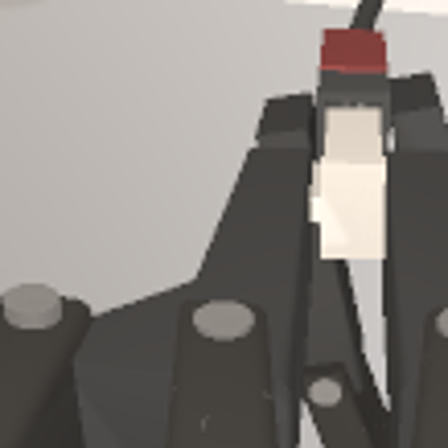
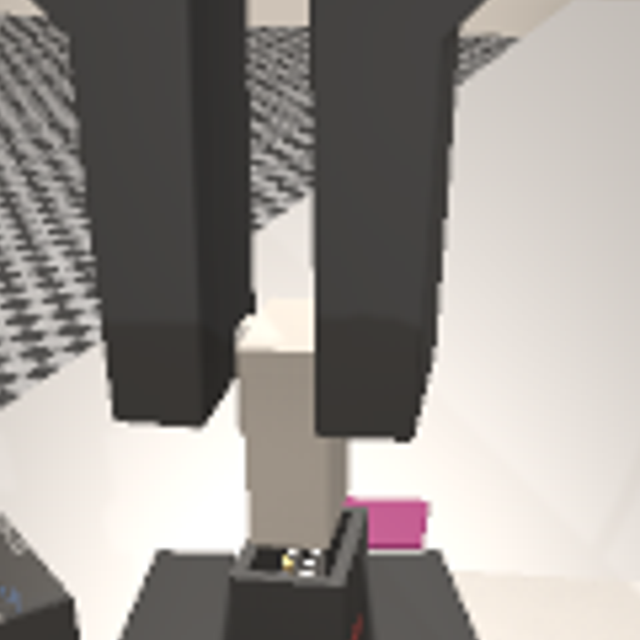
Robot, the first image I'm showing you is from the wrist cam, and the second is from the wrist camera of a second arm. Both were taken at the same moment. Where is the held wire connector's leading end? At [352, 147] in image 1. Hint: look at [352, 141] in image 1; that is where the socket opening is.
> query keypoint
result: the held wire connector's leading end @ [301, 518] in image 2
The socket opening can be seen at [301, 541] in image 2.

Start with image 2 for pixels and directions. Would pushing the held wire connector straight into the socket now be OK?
Yes. It's lined up and straight, so slide it straight in.

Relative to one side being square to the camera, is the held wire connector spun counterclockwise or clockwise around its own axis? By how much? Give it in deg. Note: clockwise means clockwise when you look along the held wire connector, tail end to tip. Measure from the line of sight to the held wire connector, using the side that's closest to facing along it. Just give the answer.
clockwise, 11°
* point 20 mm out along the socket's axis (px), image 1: [352, 213]
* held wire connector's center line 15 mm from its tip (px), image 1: [352, 201]
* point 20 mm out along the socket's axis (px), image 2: [297, 323]
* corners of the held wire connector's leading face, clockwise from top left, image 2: [276, 487], [349, 491], [328, 552], [248, 546]
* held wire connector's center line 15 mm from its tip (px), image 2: [297, 355]
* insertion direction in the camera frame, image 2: [0.02, 1.00, 0.09]
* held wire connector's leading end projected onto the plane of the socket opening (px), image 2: [301, 540]
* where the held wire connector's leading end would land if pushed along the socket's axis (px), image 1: [352, 140]
